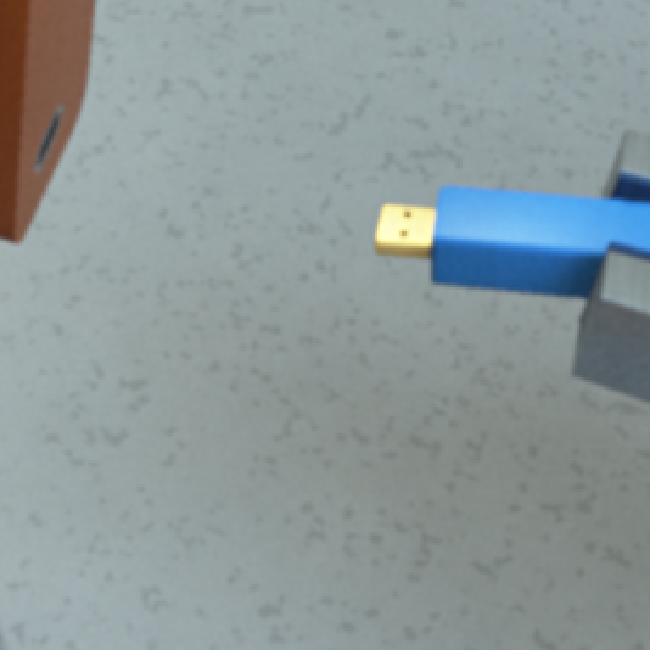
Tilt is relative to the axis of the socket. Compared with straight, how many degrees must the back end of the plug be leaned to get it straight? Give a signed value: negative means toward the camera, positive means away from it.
+6°

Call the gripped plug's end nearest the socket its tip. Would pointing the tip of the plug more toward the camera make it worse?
No

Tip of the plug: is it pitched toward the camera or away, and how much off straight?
Away, 6°

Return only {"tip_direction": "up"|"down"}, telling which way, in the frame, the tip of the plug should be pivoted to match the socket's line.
{"tip_direction": "up"}

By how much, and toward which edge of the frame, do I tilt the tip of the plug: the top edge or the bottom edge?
10° toward the top edge

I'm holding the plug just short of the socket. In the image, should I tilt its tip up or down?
Up
